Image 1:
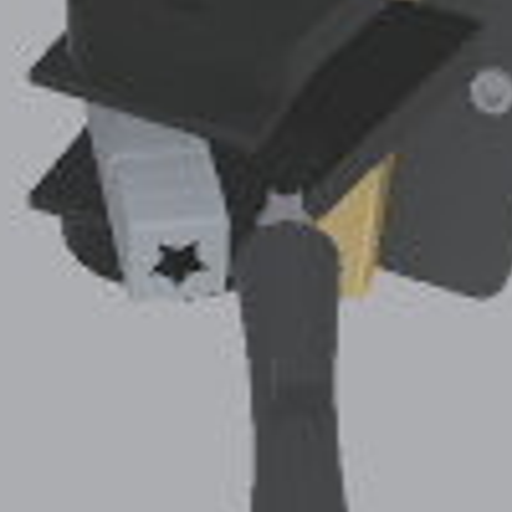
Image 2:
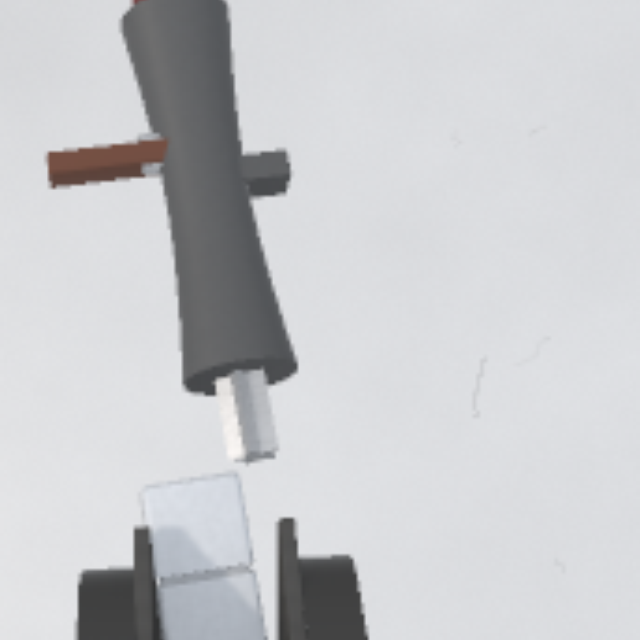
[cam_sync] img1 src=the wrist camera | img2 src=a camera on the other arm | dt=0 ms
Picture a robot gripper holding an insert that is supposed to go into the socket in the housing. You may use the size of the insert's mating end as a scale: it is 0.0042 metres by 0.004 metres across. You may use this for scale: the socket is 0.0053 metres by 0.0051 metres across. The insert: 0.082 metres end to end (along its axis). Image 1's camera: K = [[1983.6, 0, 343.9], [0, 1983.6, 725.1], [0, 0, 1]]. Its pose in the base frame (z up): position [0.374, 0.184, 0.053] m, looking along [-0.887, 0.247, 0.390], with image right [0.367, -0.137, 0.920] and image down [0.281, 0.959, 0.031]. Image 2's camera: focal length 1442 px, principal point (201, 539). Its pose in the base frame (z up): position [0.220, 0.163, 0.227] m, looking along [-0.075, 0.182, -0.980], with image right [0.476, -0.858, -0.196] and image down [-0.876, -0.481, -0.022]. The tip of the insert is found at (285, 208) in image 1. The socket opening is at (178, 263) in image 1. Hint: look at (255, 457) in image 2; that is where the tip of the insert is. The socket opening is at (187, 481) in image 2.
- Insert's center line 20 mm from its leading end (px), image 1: (293, 389)
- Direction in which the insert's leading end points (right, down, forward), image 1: [-0.05, -0.82, 0.56]
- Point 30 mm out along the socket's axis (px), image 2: (131, 150)
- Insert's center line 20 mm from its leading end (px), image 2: (214, 234)
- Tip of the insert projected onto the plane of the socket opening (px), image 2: (256, 462)
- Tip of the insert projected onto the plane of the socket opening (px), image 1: (283, 204)
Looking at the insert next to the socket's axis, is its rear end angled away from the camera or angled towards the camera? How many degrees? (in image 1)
3° towards
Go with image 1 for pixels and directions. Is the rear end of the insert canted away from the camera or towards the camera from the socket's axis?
Towards
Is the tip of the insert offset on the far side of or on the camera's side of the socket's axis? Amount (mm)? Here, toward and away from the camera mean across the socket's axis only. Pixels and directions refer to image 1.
3 mm to the camera's side
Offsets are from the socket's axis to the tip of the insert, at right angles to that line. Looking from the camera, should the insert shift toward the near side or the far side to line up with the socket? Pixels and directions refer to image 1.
Far side
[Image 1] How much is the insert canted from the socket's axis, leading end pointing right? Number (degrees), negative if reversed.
10
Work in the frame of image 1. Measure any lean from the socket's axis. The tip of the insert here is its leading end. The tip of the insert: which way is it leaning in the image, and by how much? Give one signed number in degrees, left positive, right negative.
-10°
